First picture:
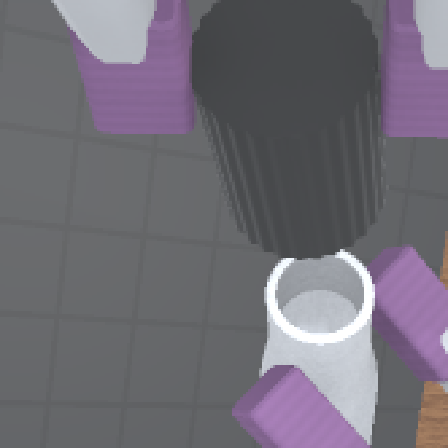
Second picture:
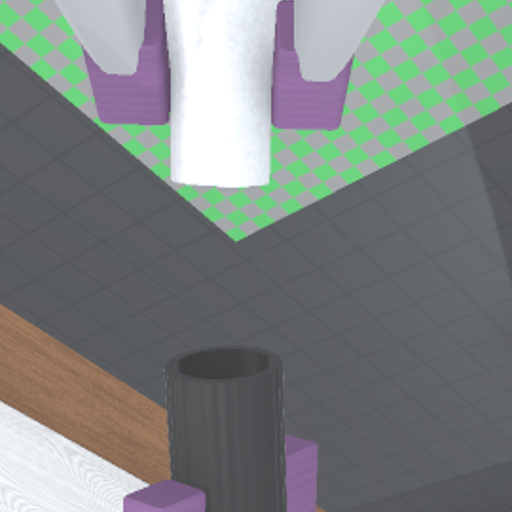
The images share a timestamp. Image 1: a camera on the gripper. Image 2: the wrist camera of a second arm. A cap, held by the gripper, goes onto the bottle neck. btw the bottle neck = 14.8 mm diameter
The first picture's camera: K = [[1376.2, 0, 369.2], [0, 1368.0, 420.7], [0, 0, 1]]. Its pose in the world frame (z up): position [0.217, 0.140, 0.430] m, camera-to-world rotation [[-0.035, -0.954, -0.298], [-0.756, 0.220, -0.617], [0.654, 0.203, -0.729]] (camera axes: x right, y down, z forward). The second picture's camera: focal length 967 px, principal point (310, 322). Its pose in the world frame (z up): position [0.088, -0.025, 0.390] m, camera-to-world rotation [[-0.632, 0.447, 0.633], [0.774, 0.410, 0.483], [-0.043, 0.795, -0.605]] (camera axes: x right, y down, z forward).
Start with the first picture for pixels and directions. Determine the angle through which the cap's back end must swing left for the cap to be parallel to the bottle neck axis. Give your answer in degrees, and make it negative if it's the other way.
-5

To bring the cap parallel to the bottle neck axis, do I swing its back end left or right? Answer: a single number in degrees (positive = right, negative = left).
5

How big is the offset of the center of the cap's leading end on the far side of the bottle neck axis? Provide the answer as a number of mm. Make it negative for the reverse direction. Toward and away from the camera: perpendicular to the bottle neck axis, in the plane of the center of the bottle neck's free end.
0.5

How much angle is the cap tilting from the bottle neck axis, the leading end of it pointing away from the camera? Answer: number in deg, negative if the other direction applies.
0
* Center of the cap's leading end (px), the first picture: (305, 187)
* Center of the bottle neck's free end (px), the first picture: (320, 293)
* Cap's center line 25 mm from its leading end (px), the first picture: (284, 65)
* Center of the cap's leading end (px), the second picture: (223, 363)
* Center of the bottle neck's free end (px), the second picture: (220, 182)
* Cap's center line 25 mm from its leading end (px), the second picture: (230, 506)
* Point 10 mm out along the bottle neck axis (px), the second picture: (219, 248)
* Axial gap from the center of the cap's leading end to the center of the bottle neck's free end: 28.5 mm
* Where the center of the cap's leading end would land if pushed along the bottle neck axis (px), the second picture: (225, 181)
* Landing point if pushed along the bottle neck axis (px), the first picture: (306, 289)

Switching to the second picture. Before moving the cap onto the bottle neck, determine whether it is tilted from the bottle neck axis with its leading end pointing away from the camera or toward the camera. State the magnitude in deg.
Toward, 3°
